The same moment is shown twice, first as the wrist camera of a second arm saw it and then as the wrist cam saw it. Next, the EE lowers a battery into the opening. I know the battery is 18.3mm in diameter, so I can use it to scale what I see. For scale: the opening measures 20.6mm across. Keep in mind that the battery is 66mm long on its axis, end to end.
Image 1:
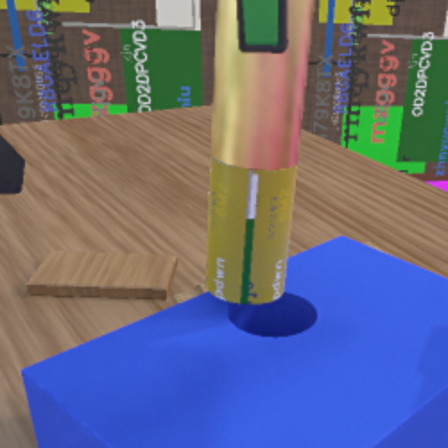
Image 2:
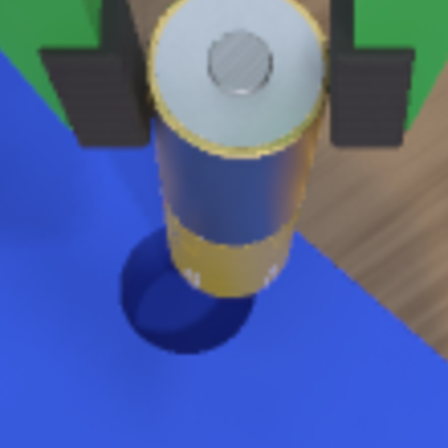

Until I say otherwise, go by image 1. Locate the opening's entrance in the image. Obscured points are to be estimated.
(272, 312)
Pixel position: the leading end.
(245, 287)
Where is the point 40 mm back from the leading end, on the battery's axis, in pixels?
(258, 111)
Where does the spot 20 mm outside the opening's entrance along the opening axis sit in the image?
(275, 231)
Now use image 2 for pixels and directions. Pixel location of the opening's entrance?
(187, 287)
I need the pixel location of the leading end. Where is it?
(229, 238)
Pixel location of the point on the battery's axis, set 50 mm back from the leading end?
(236, 120)
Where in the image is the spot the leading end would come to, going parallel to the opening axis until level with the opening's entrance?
(230, 244)
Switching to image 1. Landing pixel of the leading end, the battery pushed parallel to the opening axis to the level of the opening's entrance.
(244, 297)
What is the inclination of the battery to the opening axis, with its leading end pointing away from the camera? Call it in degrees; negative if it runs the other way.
-2.7
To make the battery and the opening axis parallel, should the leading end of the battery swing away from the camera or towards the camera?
Away
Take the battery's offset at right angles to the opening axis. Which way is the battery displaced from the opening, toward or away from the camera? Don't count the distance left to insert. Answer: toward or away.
away
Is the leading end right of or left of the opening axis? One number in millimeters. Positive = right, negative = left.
-6.5
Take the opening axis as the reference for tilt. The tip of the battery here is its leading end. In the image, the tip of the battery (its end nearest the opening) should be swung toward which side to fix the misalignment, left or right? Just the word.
right
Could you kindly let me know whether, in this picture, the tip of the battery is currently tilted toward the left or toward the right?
The tip is tilted toward the left.
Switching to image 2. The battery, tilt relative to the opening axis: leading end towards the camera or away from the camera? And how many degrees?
Away, 3.7 deg
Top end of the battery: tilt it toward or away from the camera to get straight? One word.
away
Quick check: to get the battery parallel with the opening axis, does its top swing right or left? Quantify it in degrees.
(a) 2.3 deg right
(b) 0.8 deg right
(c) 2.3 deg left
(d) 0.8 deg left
c
